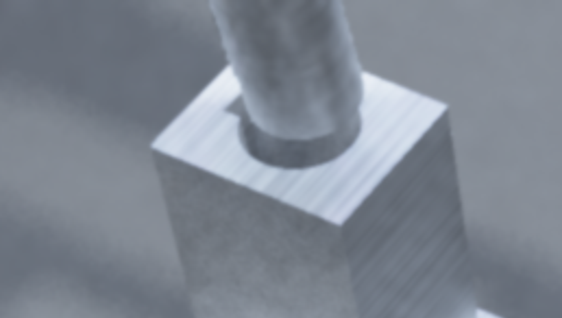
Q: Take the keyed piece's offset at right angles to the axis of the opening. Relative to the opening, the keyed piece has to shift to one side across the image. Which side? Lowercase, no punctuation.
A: left

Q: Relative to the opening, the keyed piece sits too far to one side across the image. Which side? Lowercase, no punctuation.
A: right

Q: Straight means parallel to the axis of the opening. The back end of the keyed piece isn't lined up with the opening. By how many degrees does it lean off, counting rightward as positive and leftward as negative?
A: -5°

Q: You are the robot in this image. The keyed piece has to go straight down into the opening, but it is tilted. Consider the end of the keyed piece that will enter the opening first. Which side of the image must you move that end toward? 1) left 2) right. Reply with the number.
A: 1

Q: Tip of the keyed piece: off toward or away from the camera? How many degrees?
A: Away, 5°

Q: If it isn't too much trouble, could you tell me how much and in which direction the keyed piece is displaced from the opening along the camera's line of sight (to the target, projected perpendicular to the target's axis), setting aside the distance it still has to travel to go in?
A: 3 mm toward the camera
